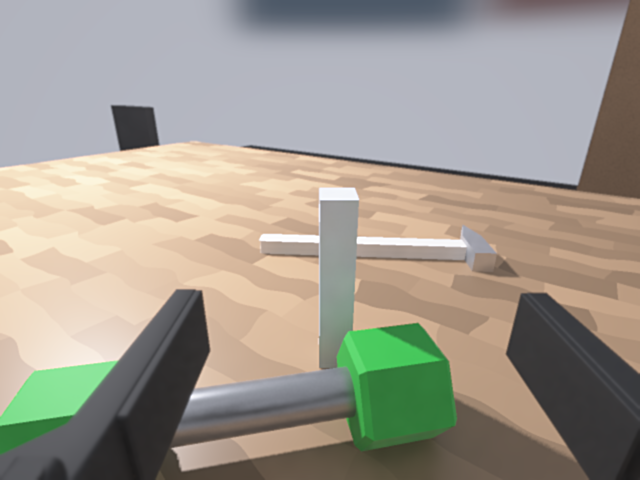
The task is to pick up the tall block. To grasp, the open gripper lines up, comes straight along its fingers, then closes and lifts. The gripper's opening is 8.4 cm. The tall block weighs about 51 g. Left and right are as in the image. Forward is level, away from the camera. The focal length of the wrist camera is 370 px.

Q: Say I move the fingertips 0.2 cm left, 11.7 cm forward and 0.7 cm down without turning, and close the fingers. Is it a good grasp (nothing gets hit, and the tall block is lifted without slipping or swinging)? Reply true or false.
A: true
